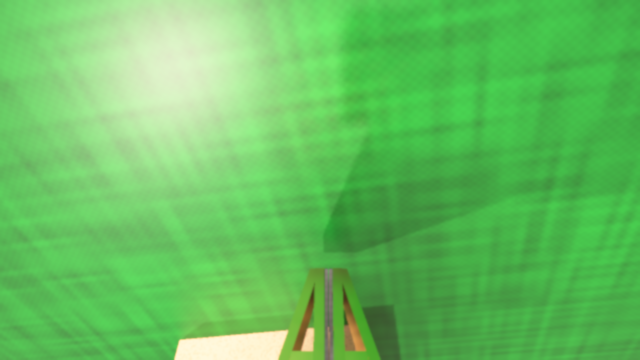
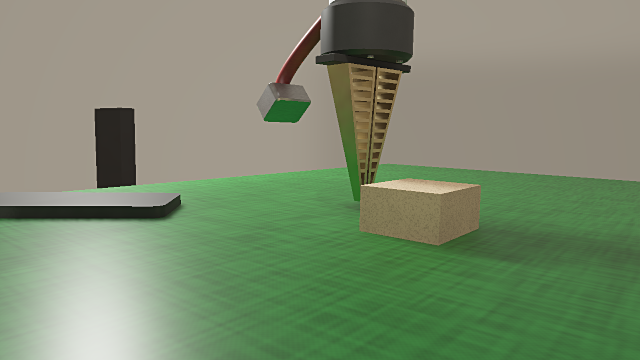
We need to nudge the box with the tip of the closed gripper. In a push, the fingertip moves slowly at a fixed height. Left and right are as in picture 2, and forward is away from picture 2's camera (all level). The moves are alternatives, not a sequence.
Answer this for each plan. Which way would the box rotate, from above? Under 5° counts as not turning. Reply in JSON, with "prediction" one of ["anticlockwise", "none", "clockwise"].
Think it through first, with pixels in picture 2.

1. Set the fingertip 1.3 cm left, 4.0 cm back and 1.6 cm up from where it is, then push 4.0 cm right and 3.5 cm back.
Center of mass: (421, 207)
Path: (349, 188) to (412, 195)
Looking along the push, its line passes 1.0 cm right of the center of mass.
Pushing on the right turns it counterclockwise.
Answer: {"prediction": "anticlockwise"}

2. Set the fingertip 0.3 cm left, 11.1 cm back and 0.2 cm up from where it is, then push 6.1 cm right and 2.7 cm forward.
Center of mass: (421, 207)
Path: (373, 226) to (462, 219)
Looking along the push, its line passes 2.4 cm right of the center of mass.
Pushing on the right turns it counterclockwise.
Answer: {"prediction": "anticlockwise"}
